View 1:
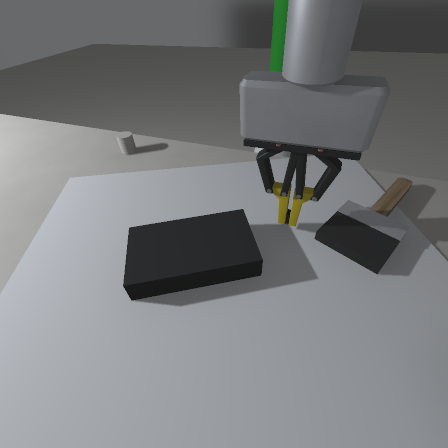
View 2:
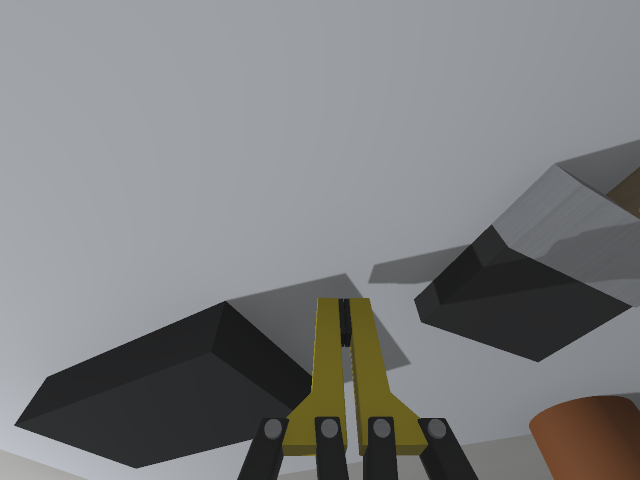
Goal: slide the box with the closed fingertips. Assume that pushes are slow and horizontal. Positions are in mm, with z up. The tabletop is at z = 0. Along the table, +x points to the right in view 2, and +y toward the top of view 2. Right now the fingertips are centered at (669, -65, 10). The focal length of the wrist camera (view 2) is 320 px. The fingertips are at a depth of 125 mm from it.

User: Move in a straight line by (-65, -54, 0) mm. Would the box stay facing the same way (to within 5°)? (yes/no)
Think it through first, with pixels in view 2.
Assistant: The push goes from (342, 305) to (206, 378).
In view 2, it goes mostly left.
The center of mass is at (172, 399). Projected to the push's height, it's at (174, 395).
The push's line passes through the center of mass.
Pushing left, through the center of mass, slides it with almost no turn.
Answer: yes
